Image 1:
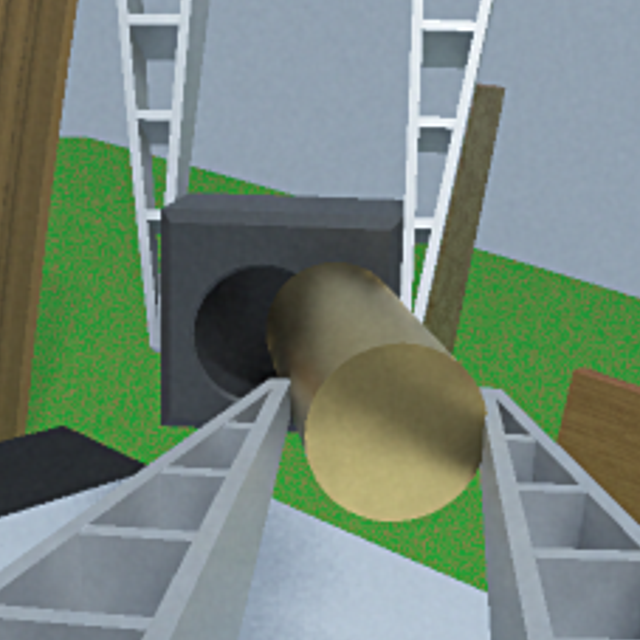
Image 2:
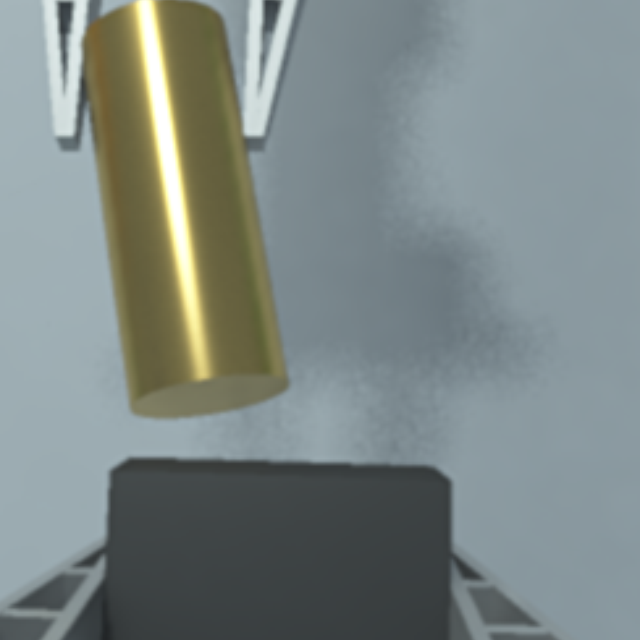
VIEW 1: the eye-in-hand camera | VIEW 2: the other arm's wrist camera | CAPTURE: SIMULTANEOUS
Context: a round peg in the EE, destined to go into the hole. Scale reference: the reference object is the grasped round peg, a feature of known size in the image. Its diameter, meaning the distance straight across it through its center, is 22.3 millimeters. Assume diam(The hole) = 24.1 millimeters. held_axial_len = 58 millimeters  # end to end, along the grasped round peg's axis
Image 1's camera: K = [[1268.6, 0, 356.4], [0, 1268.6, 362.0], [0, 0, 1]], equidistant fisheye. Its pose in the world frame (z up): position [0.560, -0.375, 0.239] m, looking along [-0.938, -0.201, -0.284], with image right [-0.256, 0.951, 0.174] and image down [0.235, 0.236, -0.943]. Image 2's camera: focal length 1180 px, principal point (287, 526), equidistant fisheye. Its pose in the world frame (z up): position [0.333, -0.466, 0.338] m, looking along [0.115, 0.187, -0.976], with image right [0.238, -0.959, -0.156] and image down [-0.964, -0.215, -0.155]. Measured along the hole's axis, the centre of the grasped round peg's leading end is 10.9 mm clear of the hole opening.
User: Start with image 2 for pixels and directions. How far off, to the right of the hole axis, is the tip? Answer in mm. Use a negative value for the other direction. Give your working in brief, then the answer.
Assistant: Tip at (209, 397), hole at (303, 483)
Gap along the axis ≈ 10.9 mm
Pushed straight in, it lands at (206, 475)
Its miss has a component of 97.1 px left
Scale that way ≈ 7.26 px/mm
Offset = 97.1 / 7.26 = 13.4 mm
Final answer: -13.4

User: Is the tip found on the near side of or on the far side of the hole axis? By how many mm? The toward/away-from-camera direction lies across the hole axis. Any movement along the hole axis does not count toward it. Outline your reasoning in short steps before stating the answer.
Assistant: Image 2: tip at (209, 397), hole at (303, 483)
Image 1: tip at (334, 329), hole at (261, 337)
Let g be the gap along the axis, d the offset away from image 2's camera, and s the offset to the right in image 2
s ≈ -13.4 mm
In image 2 it looks 11.4 mm out along the axis: 0.99 g - 0.14 d - 0.01 s = 11.4
In image 1 it looks -7.1 mm out along the axis: 0.24 g + 0.83 d + 0.51 s = -7.1
Solving: g = 10.9 mm, d = -3.5 mm
Final answer: Near side, 3.5 mm

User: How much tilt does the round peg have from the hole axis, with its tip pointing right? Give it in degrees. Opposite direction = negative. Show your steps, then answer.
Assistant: Tip at (209, 397)
50 mm back along its center line: (159, 80)
If it were straight, that would be at (226, 74)
The difference has a component of 66.6 px left
At about 6.69 px/mm, that's 66.6 / 6.69 = 10.0 mm
Its back end leans asin(10.0 / 50) = 12° that way, so its tip points right
Final answer: 12

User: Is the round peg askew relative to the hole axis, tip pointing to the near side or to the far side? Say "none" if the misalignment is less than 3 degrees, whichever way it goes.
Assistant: none
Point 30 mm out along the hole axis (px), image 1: (236, 379)
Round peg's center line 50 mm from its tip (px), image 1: (386, 415)
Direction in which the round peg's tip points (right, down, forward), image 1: [-0.15, -0.24, 0.96]
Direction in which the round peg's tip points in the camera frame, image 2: [0.17, 0.98, -0.11]
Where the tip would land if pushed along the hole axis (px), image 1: (338, 316)

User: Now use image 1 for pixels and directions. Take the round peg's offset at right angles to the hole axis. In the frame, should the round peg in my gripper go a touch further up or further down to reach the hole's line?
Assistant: down
